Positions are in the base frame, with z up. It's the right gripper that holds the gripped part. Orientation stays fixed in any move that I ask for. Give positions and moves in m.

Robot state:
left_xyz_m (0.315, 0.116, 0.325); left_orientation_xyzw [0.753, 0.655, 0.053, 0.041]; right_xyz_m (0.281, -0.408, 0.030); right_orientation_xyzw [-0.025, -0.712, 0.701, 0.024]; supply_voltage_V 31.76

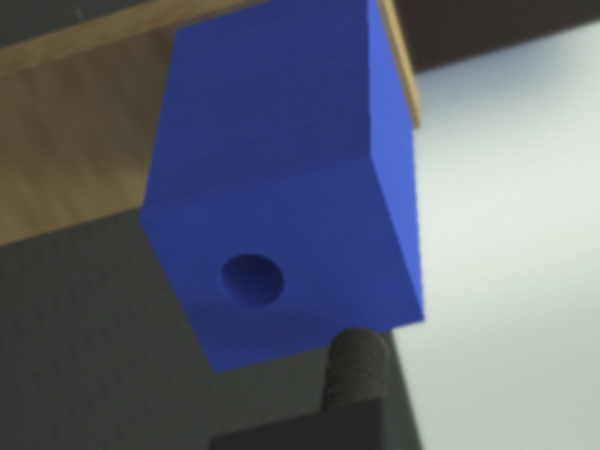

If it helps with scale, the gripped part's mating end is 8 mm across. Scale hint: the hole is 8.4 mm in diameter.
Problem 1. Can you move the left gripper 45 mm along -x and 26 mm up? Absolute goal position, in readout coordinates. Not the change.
(0.270, 0.116, 0.351)
